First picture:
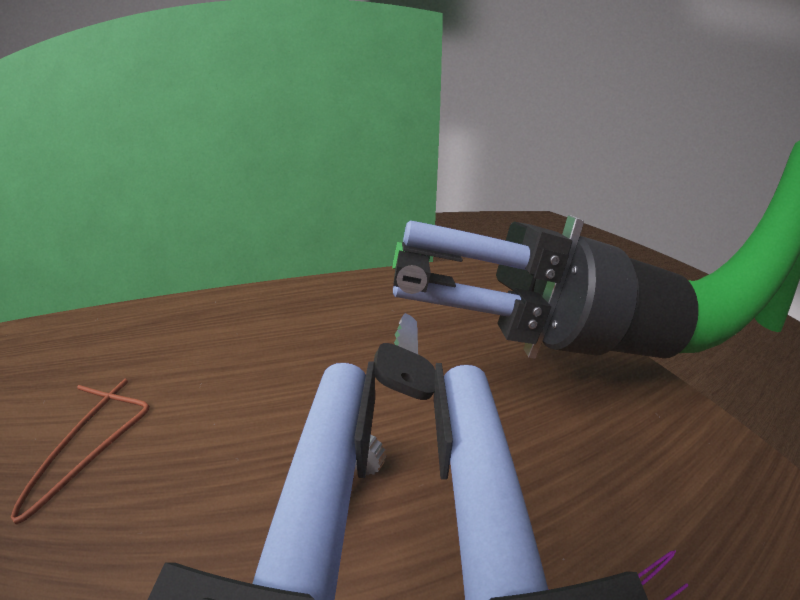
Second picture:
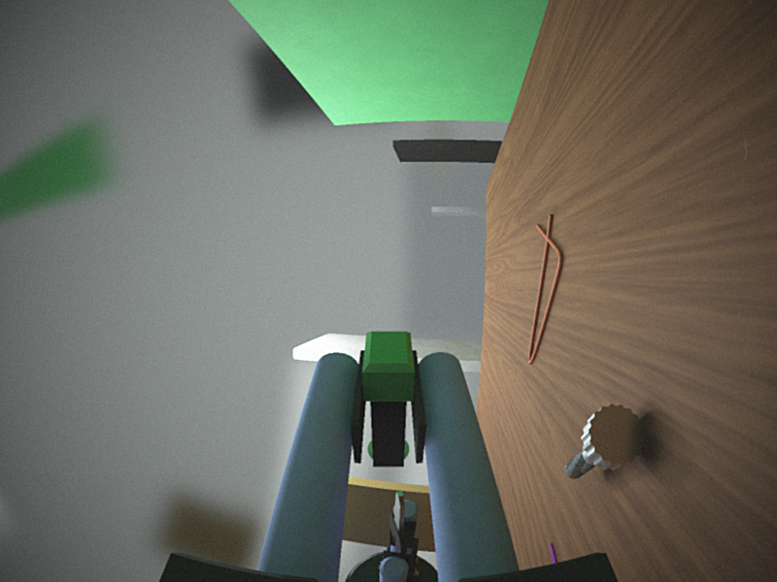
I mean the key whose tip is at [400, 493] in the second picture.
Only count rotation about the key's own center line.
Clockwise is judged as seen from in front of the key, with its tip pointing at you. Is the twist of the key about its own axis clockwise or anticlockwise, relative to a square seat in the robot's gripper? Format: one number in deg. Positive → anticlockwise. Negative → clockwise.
25
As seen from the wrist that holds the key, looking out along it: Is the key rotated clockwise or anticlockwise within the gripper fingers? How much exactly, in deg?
25° clockwise
